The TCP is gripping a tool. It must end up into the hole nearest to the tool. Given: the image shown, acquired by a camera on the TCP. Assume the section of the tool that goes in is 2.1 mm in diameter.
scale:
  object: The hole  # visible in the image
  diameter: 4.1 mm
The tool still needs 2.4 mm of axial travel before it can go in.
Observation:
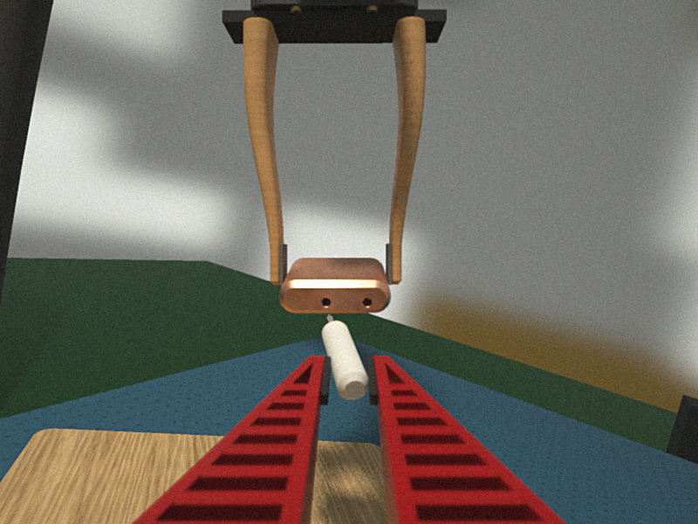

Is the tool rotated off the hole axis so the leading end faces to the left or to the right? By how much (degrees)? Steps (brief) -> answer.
Leading end at (328, 314)
50 mm back along its center line: (351, 379)
If it were straight, that would be at (321, 371)
The difference has a component of 30.5 px to the right
At about 3.1 px/mm, that's 30.5 / 3.1 = 9.8 mm
Its rear end leans asin(9.8 / 50) = 11° that way, so its leading end points to the left
=> left, 11 deg

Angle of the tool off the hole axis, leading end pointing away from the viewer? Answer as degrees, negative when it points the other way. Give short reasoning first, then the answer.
Leading end at (328, 314)
50 mm back along its center line: (351, 379)
If it were straight, that would be at (321, 371)
The difference has a component of 6.6 px away from the viewer
At about 2.81 px/mm, that's 6.6 / 2.81 = 2.3 mm
Its rear end leans asin(2.3 / 50) = 3° that way, so its leading end points toward the viewer
=> -3

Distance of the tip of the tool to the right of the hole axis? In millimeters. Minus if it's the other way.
1.8

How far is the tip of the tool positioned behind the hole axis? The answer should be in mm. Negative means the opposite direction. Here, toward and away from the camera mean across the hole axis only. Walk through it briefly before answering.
Leading end at (328, 314), hole at (326, 302)
Gap along the axis ≈ 2.4 mm
Pushed straight in, it lands at (328, 312)
Its miss has a component of 9.6 px away from the viewer
Scale that way ≈ 2.19 px/mm
Offset = 9.6 / 2.19 = 4.4 mm
=> 4.4

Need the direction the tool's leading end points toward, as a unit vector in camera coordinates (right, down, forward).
[-0.19, -0.32, 0.93]

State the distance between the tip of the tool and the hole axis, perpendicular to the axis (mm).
4.7 mm
